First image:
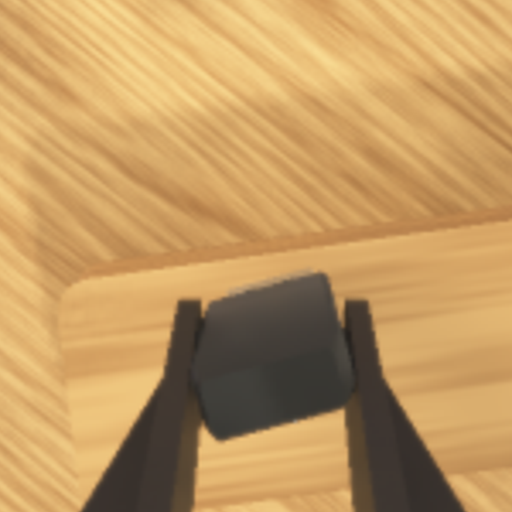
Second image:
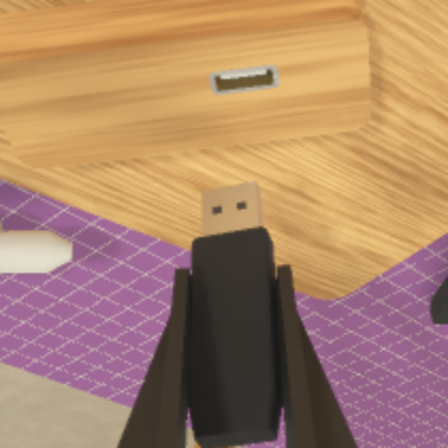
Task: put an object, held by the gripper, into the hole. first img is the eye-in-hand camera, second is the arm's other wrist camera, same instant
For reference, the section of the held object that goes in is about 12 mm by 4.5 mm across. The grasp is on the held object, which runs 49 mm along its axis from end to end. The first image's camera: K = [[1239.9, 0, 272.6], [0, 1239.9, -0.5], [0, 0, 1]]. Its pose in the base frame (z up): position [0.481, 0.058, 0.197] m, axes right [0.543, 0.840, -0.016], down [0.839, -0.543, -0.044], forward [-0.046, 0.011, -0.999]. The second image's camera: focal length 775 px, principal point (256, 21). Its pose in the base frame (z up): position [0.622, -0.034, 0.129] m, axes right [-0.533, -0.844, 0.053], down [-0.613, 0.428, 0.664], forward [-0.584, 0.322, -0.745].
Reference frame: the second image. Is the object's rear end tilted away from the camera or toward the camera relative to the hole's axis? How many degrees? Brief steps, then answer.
If it were straight, the object would be seen about 54° from end-on
It's seen about 54° from end-on
Its rear end leans 54 - 54 = 0°
=> 0 degrees
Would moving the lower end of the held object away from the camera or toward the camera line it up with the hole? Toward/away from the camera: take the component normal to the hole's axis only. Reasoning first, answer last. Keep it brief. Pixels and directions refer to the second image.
The second image: tip at (231, 191), hole at (244, 80)
The first image: tip at (273, 294), hole at (252, 403)
Let g be the gap along the axis, d the offset away from the second image's camera, and s the offset to the right in the second image
s ≈ -3.7 mm
In the second image it looks 23.3 mm out along the axis: 0.72 g + 0.69 d + 0.01 s = 23.3
In the first image it looks -14.0 mm out along the axis: 0.27 g - 0.95 d + 0.14 s = -14.0
Solving: g = 14.8 mm, d = 18.4 mm
=> toward
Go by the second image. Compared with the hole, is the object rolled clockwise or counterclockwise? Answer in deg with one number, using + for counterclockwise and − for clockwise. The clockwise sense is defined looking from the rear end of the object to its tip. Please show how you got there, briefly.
Across its tip, its midline runs from (204, 196) to (259, 186)
Matched to the hole, that would run from (203, 194) to (259, 188)
So it's rolled about 7° counterclockwise
=> 7
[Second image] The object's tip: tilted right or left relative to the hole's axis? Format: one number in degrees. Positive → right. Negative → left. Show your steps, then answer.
Tip at (231, 191)
30 mm back along its center line: (234, 327)
If it were straight, that would be at (236, 326)
The difference has a component of 2.6 px left
At about 5.47 px/mm, that's 2.6 / 5.47 = 0.5 mm
Its rear end leans asin(0.5 / 30) = 1° that way, so its tip points right
=> 1
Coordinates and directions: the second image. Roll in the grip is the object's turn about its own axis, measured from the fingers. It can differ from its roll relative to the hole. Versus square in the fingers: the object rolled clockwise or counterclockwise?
counterclockwise
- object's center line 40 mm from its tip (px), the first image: (273, 370)
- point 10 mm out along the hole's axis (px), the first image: (249, 424)
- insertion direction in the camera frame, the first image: [0.02, 0.04, 1.00]
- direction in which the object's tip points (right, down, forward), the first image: [0.00, 0.05, 1.00]
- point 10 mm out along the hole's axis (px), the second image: (246, 115)
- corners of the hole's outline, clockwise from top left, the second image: (213, 75), (271, 68), (274, 84), (217, 91)
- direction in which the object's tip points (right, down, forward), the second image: [-0.04, -0.67, 0.74]
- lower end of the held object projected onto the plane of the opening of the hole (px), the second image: (229, 137)
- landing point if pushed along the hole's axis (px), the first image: (274, 275)
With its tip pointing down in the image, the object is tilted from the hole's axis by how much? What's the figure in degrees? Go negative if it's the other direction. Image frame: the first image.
0
